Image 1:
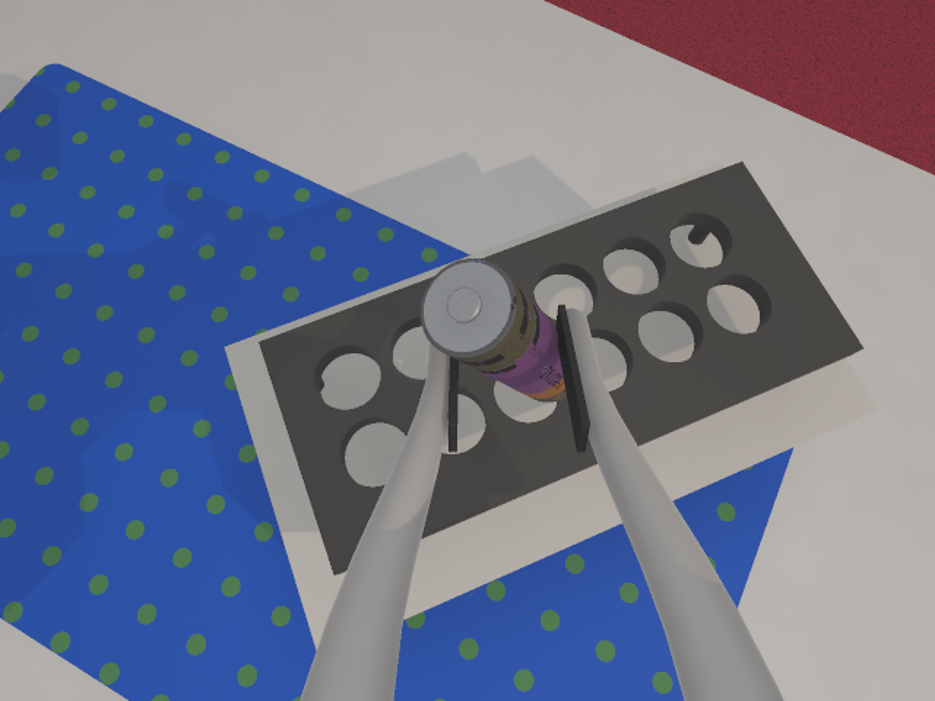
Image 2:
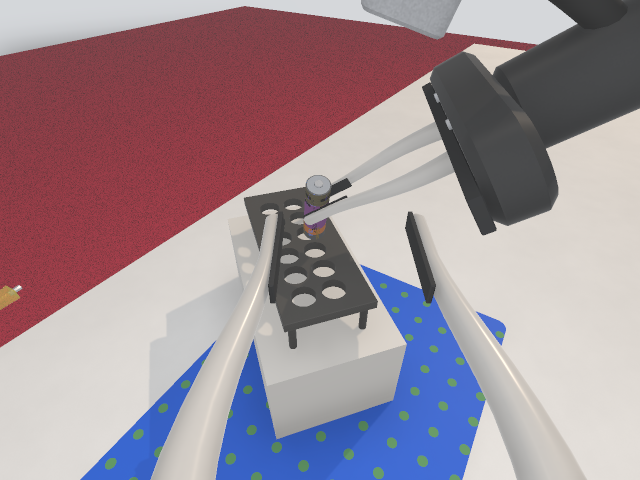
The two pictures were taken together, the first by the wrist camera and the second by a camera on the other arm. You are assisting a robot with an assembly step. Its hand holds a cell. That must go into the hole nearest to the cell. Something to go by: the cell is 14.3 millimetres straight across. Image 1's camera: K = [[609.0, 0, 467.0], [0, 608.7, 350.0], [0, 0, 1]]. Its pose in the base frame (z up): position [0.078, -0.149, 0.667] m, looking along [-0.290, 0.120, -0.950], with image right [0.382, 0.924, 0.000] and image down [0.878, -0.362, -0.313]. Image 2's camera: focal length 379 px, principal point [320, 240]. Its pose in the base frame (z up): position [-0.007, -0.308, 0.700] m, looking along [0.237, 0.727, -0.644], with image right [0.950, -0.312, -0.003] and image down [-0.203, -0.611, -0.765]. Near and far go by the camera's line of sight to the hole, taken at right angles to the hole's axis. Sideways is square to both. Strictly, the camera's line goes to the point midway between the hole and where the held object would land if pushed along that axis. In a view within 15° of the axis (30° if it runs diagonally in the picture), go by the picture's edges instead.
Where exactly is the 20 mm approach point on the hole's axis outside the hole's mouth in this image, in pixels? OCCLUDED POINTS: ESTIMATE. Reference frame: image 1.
[536, 364]

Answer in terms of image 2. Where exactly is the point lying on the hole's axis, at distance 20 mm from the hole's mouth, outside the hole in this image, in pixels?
[314, 226]

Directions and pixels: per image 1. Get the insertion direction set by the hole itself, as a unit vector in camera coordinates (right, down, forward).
[0.00, 0.31, 0.95]

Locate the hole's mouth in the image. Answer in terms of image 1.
[527, 389]

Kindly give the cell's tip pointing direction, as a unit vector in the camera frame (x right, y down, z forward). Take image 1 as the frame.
[0.35, 0.20, 0.91]

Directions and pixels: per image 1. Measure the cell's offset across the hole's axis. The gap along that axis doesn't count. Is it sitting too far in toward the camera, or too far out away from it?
Too far out away from it

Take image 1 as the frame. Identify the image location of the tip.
[548, 369]

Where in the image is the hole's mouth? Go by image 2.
[314, 249]

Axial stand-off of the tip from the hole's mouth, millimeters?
14 mm

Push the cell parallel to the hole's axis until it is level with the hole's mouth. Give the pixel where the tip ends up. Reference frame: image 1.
[541, 386]

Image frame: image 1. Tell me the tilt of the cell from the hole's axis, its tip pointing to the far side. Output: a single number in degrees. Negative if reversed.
14

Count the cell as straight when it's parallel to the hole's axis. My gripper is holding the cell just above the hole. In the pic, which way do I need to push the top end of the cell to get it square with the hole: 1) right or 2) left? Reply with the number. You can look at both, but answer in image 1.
1

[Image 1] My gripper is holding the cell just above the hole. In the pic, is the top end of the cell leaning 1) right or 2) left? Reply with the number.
2

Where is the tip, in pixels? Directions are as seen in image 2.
[313, 230]

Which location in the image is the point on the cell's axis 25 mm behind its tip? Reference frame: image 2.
[316, 209]

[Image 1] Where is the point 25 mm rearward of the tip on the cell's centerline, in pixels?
[516, 344]

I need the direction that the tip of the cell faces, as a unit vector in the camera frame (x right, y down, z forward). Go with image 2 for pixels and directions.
[-0.07, 0.48, 0.87]

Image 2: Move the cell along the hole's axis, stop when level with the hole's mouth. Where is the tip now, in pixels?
[314, 246]

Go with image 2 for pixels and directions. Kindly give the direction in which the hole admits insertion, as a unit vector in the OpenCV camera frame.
[0.00, 0.76, 0.64]
